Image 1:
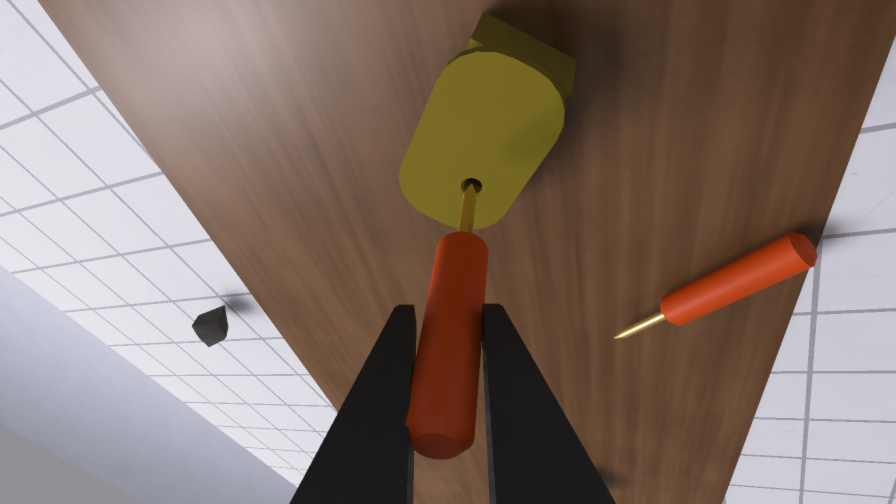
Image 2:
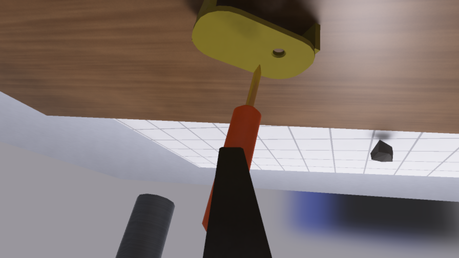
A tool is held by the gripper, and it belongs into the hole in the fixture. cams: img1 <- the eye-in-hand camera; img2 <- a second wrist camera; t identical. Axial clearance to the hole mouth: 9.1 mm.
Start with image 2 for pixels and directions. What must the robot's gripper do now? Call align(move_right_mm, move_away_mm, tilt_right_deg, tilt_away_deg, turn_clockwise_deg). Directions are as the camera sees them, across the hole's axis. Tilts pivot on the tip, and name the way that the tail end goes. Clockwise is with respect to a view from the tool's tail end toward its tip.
align(8.5, 2.3, 6, 8, 0)
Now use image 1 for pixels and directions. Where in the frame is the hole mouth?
(472, 187)
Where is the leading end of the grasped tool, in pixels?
(471, 184)
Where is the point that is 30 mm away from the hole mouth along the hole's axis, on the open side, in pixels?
(449, 259)
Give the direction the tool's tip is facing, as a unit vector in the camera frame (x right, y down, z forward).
[0.11, -0.65, 0.75]
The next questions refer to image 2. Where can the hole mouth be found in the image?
(278, 53)
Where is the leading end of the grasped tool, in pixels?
(259, 64)
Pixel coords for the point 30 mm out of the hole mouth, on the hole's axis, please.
(274, 107)
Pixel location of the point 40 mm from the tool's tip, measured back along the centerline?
(241, 136)
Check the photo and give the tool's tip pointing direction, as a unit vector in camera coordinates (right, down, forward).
[0.24, -0.85, 0.47]
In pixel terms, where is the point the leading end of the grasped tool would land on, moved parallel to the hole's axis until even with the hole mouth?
(261, 49)
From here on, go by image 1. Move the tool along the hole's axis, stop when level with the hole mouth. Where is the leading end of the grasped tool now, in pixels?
(478, 164)
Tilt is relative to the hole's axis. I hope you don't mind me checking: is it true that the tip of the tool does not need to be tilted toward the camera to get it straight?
No
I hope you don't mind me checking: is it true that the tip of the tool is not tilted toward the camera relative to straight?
Yes
